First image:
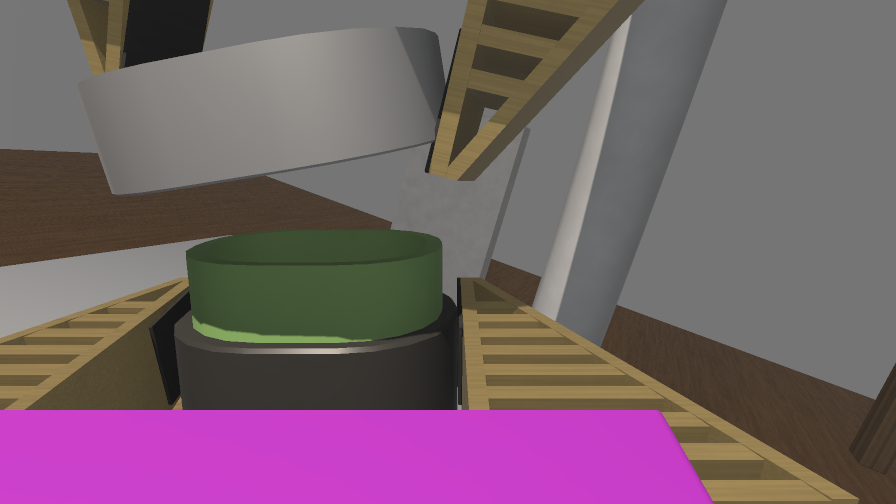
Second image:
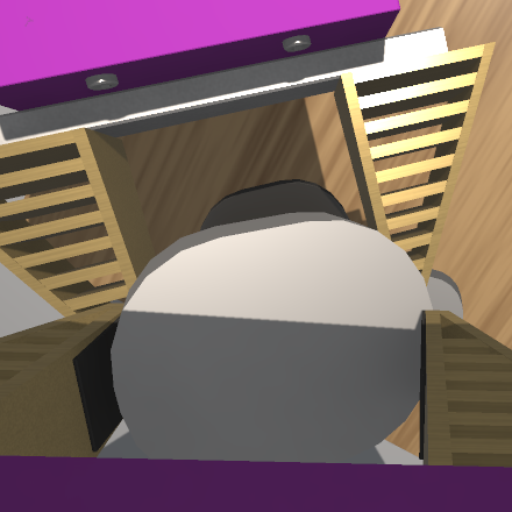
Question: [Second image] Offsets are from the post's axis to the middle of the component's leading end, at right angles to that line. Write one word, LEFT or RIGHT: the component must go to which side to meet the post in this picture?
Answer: RIGHT
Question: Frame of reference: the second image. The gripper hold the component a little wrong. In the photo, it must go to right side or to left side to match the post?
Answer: Right side
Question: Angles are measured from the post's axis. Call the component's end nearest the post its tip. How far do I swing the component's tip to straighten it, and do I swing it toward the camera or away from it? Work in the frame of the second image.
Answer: 6°, toward the camera
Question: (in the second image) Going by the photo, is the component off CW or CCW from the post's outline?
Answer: It's off 5° CW.
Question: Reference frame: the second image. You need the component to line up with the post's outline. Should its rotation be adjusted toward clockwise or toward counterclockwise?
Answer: It should be adjusted toward counterclockwise.
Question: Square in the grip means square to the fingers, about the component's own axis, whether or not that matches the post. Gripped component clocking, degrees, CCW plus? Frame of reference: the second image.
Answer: +9°
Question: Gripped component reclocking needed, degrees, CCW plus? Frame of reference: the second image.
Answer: -9°
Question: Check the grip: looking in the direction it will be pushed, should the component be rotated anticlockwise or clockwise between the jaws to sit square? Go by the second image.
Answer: It should be rotated clockwise between the jaws.
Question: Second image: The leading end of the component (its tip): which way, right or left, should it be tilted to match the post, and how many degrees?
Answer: Right, 8°
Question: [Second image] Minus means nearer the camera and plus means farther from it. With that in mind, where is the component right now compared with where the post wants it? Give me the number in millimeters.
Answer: -10.2 mm
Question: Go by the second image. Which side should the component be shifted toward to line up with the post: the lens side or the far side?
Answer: the far side
